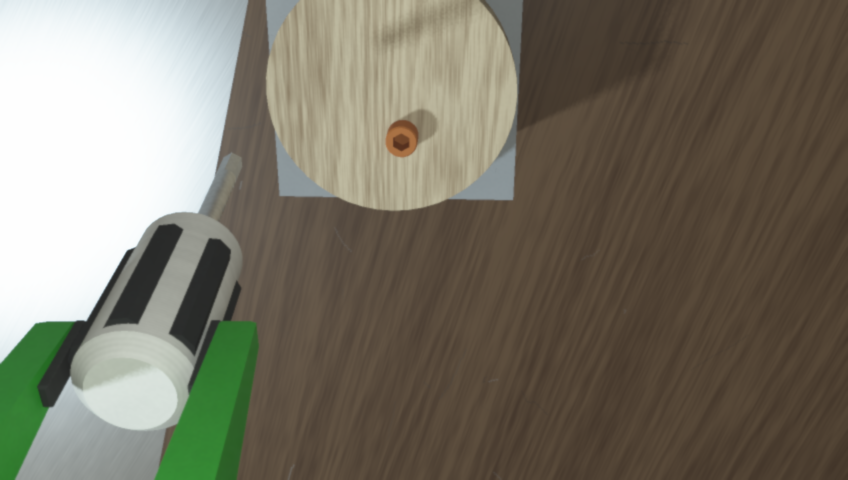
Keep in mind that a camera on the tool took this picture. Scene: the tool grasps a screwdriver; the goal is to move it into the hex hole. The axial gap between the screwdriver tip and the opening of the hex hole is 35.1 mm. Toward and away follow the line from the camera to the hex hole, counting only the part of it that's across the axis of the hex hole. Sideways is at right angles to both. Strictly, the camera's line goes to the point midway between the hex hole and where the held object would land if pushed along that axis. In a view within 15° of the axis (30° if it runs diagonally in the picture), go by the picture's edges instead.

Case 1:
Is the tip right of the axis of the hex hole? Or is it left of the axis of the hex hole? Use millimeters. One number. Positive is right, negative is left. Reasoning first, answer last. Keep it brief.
Tip at (233, 161), hex hole at (401, 142)
Gap along the axis ≈ 35.1 mm
Pushed straight in, it lands at (262, 121)
Its miss has a component of 135.1 px left
Scale that way ≈ 3.48 px/mm
Offset = 135.1 / 3.48 = 38.8 mm
Answer: -38.8

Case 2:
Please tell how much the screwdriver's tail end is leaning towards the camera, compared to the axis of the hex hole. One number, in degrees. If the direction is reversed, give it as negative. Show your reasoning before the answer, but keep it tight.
Tip at (233, 161)
50 mm back along its center line: (186, 266)
If it were straight, that would be at (173, 243)
The difference has a component of 16.2 px farther from the camera
At about 4.31 px/mm, that's 16.2 / 4.31 = 3.8 mm
Its tail end leans asin(3.8 / 50) = 4° that way, so its tip points closer to the camera
Answer: -4

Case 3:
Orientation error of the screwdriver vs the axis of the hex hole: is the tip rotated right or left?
Left

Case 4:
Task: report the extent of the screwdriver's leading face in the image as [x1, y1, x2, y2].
[224, 152, 242, 169]

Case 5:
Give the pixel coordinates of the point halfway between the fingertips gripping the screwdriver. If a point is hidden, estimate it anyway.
(150, 329)

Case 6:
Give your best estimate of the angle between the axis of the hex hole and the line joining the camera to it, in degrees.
18°

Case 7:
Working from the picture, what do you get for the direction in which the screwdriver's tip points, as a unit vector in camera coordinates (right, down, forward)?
[0.00, -0.51, 0.86]
